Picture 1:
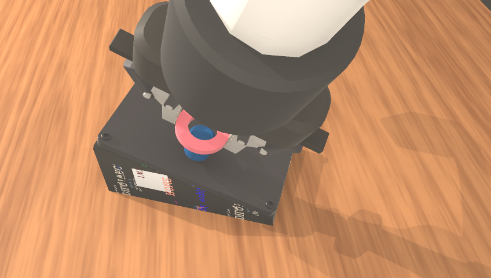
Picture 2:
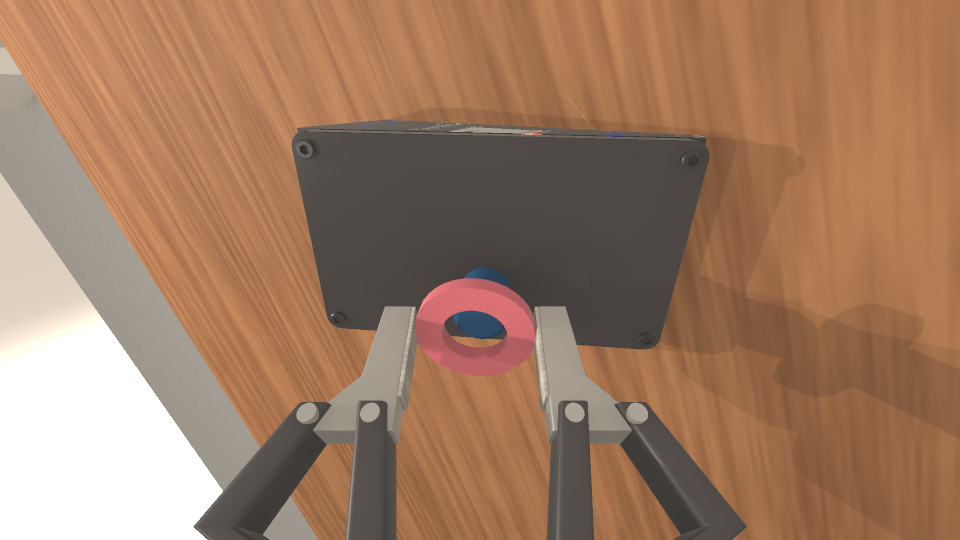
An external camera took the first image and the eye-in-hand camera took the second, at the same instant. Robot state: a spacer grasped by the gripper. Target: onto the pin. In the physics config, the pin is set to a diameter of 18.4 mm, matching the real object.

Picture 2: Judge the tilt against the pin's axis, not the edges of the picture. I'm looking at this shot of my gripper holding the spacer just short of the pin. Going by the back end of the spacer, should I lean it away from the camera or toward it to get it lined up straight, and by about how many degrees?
Toward the camera, 8.3°
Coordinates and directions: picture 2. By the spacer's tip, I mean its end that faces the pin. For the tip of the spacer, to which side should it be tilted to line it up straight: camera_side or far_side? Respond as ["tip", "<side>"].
["tip", "far_side"]
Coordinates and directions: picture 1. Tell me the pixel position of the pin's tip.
(202, 133)
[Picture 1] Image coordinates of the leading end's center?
(202, 130)
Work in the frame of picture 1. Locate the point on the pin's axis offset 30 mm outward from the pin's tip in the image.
(212, 104)
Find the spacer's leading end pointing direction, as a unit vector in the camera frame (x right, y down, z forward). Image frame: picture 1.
[-0.24, 0.51, 0.82]
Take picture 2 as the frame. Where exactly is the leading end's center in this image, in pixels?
(476, 324)
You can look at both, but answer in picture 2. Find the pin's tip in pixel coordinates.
(480, 319)
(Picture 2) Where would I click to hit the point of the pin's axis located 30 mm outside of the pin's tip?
(466, 387)
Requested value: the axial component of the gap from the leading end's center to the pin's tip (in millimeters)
2.8
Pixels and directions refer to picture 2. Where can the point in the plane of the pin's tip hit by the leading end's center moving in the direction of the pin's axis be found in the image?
(477, 319)
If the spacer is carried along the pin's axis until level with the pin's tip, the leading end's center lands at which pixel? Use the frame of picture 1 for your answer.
(201, 133)
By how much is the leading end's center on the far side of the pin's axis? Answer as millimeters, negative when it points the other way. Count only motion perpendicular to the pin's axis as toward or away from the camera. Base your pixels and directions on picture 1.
-0.2
